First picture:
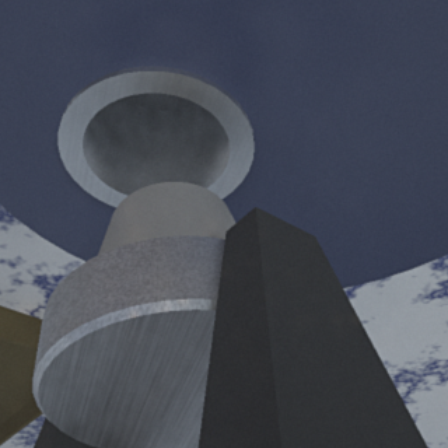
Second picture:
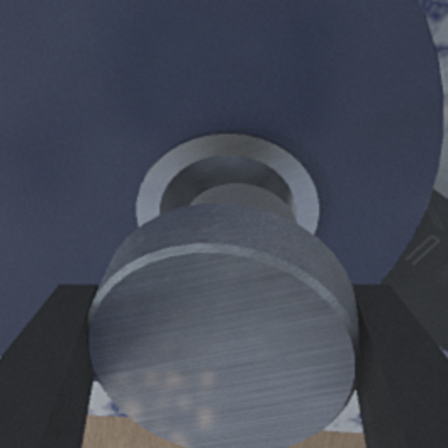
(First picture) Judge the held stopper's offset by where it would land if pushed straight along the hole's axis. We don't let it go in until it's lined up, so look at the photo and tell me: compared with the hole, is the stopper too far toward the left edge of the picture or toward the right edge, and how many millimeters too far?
Toward the right edge, 4 mm
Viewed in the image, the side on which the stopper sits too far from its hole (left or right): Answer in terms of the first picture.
Right
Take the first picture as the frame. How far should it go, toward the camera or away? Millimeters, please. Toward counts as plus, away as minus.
+6 mm
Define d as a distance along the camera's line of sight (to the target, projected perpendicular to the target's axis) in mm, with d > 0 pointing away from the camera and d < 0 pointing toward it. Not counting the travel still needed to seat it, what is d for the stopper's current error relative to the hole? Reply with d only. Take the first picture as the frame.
6
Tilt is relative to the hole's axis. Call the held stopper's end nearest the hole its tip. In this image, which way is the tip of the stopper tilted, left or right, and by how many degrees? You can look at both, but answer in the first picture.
Left, 4.4 degrees
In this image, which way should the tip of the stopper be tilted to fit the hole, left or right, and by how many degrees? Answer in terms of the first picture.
Right, 4.4 degrees
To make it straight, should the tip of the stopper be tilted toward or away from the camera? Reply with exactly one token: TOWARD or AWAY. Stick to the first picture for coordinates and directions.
TOWARD
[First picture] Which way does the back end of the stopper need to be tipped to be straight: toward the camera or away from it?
The back end needs to be tipped away from the camera.
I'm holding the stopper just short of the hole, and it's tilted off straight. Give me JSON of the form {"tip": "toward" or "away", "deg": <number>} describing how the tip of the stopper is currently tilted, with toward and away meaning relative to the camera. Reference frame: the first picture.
{"tip": "away", "deg": 5.2}
